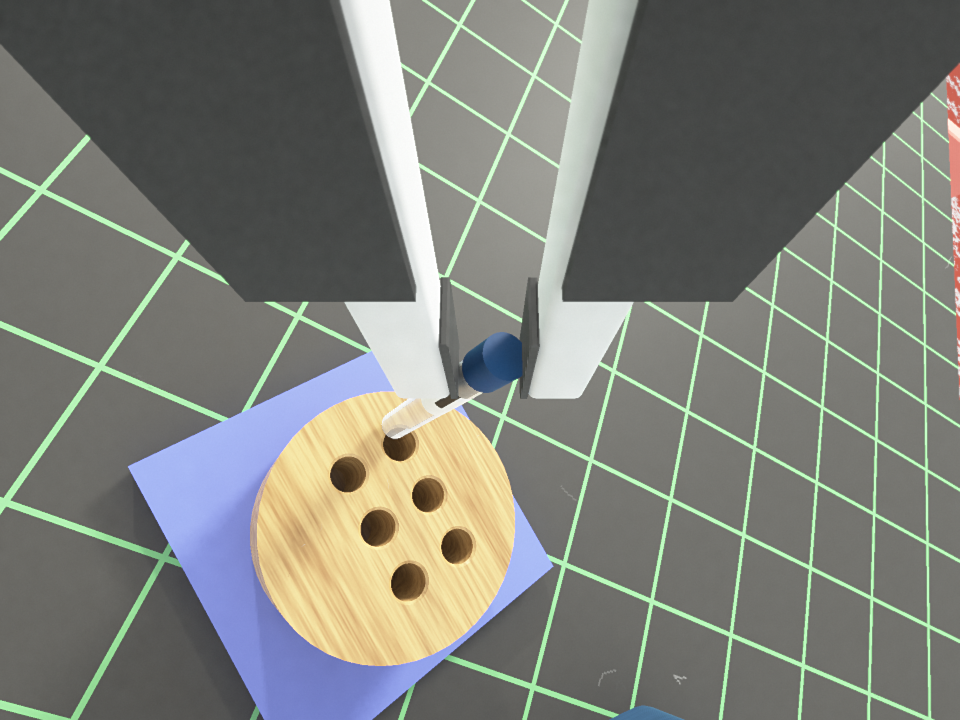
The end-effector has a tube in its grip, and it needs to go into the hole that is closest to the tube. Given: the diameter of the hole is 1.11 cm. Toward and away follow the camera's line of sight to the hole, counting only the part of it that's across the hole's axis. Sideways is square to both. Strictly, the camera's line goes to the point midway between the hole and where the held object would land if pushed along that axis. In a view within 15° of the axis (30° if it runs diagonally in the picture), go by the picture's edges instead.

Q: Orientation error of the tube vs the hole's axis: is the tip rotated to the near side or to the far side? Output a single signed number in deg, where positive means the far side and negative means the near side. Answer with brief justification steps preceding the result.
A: If it were straight, the tube would be seen about 18° from end-on
It's seen about 20° from end-on
Its back end leans 20 - 18 = 2° to the far side, so its tip points to the near side
Answer: -2
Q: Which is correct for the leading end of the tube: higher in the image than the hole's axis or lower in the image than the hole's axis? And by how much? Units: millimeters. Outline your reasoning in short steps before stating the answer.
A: Tip at [394, 425], hole at [400, 443]
Gap along the axis ≈ 3.4 mm
Pushed straight in, it lands at [391, 427]
Its miss has a component of 18.9 px toward the top of the picture
Scale that way ≈ 3.05 px/mm
Offset = 18.9 / 3.05 = 6.2 mm
Answer: Higher, 6.2 mm
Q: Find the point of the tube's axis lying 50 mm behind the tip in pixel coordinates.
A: [453, 388]
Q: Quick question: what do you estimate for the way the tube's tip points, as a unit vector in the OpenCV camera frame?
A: [-0.44, 0.29, 0.85]
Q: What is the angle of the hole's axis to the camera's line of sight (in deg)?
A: 18°
